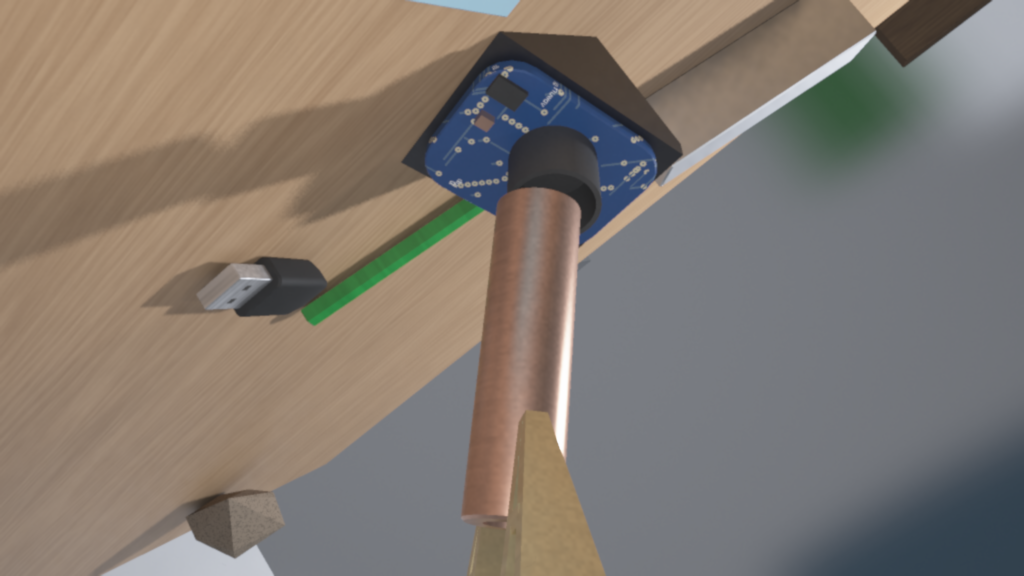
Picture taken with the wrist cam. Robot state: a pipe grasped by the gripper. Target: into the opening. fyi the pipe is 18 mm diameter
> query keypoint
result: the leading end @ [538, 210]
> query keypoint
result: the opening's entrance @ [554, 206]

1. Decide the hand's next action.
Swing the pipe's tail end 5.0° to the right and 17.1° nearer to the camera, pivoting on its leading end. Shift the pipe 3.4 mm to the right and 2.5 mm further from the camera. Then push it straight in.

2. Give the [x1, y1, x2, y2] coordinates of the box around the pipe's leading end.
[497, 187, 580, 231]

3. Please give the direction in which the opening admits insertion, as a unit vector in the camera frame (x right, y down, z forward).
[0.02, -0.74, 0.67]

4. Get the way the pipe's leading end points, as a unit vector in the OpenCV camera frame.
[0.09, -0.91, 0.42]

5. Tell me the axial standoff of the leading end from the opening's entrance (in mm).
4.0 mm

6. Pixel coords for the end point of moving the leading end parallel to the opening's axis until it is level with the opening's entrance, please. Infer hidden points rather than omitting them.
[538, 198]
